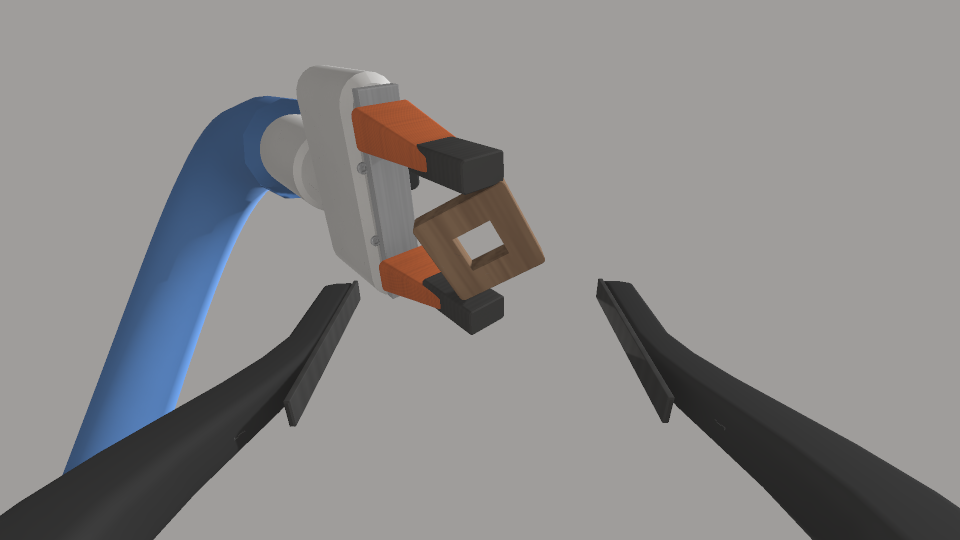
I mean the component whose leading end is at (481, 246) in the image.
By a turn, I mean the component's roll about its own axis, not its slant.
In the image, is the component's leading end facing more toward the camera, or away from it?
toward

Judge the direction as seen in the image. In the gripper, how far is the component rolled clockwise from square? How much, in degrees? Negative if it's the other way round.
-27
